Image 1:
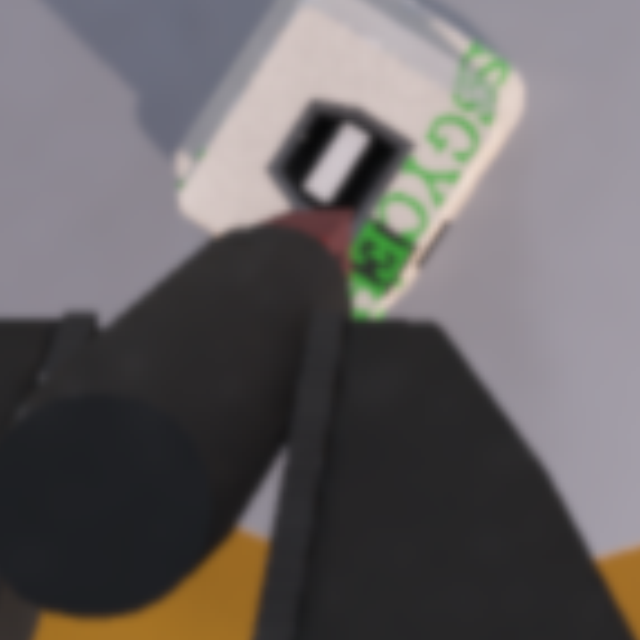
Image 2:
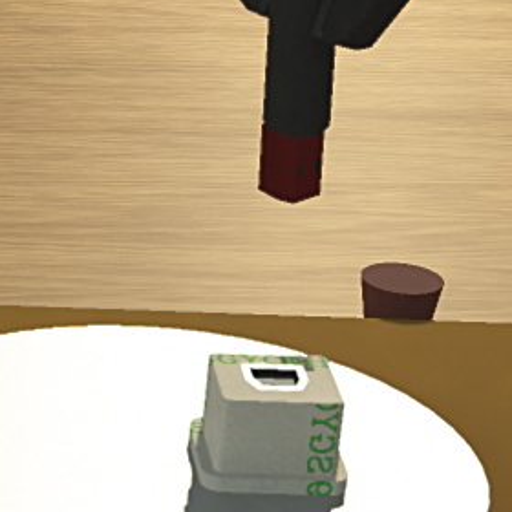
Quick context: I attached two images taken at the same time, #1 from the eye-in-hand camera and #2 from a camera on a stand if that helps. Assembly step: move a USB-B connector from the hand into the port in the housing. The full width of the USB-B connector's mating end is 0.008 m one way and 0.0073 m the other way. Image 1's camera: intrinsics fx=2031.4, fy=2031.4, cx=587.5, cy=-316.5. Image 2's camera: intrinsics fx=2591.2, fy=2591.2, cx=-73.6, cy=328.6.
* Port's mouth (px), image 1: (336, 164)
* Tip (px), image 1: (296, 271)
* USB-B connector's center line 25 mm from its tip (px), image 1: (223, 356)
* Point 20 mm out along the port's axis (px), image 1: (308, 228)
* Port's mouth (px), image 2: (275, 377)
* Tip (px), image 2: (291, 192)
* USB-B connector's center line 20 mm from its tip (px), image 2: (299, 77)
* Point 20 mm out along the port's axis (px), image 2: (288, 265)
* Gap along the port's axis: 3.3 cm
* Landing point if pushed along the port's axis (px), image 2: (271, 376)
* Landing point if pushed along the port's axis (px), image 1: (343, 159)

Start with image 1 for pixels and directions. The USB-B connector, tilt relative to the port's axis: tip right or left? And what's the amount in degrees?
2.4 deg right

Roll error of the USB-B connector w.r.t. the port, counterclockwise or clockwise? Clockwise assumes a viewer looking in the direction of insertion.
Counterclockwise

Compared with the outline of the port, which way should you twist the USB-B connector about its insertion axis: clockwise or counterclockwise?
Twist it clockwise.

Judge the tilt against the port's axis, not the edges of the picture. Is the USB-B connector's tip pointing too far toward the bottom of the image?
Yes

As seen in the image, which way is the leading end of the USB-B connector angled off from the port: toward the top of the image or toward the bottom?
bottom

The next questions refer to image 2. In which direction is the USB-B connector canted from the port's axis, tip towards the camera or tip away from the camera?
Away

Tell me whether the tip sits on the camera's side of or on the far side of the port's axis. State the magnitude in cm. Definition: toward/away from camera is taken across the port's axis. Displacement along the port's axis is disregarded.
0.0 cm
